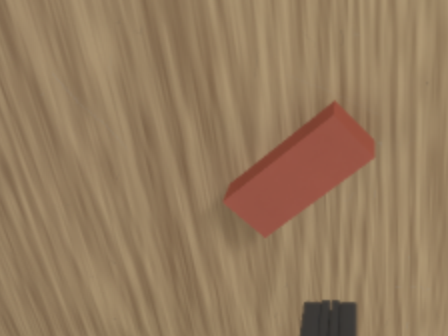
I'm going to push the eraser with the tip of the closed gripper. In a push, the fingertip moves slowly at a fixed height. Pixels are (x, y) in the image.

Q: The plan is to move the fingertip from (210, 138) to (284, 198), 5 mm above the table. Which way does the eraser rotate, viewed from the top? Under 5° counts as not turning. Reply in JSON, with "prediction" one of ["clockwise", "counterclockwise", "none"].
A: {"prediction": "counterclockwise"}

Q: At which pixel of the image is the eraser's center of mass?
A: (299, 171)
